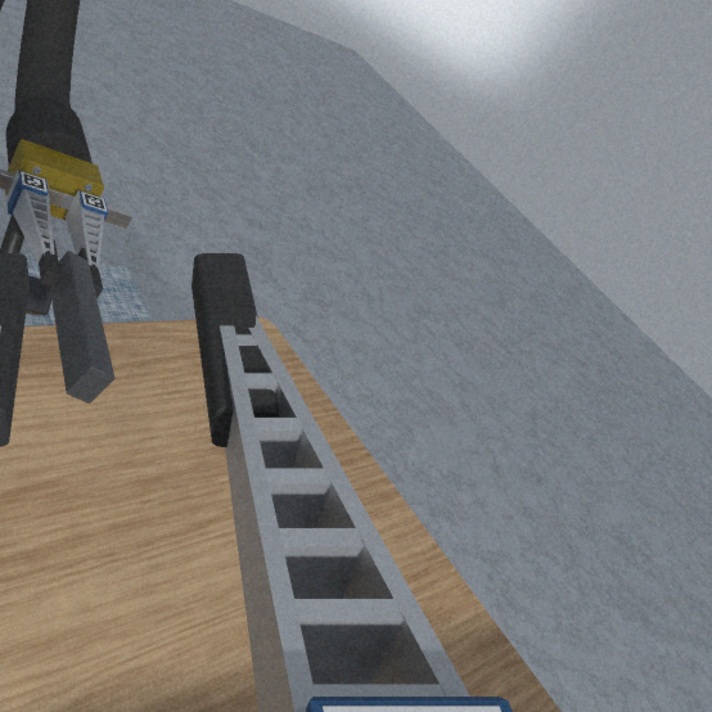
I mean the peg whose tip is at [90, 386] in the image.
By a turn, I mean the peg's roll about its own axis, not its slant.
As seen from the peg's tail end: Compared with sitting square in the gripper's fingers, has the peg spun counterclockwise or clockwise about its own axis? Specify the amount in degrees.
14° counterclockwise

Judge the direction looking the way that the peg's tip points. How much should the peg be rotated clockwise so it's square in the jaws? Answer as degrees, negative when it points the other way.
14
